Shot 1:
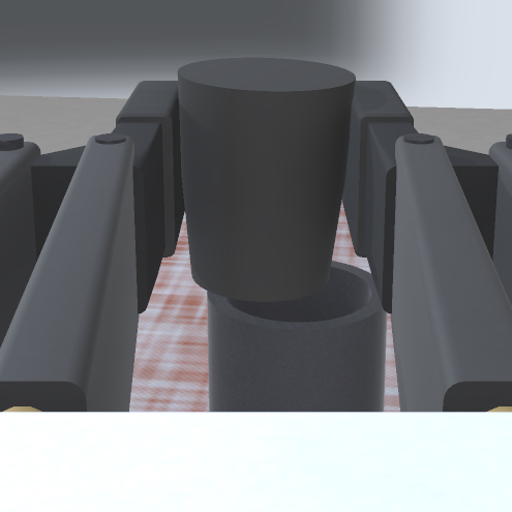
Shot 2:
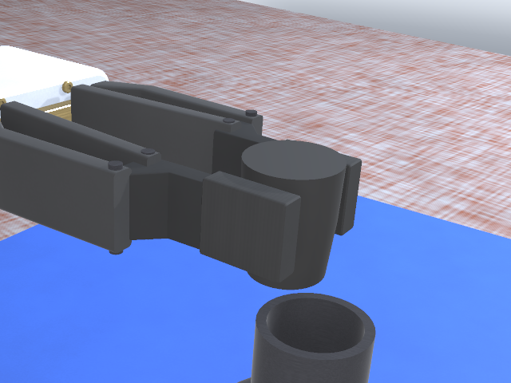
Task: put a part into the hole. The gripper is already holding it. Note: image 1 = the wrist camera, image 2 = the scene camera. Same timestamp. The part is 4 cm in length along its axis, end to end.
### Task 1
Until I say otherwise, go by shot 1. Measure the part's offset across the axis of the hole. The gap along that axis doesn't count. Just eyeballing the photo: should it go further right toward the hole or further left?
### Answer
It should go further right.
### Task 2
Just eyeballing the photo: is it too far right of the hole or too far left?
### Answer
It's too far left.
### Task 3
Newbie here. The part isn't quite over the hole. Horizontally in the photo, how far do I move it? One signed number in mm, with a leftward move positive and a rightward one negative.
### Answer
-7.6 mm
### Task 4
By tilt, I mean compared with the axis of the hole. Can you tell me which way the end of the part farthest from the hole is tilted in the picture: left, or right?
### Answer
Right
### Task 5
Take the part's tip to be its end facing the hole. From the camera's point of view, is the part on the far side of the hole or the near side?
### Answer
The near side
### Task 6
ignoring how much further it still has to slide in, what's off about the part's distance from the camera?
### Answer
it's too close
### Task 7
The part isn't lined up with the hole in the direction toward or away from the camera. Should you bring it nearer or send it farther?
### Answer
Farther
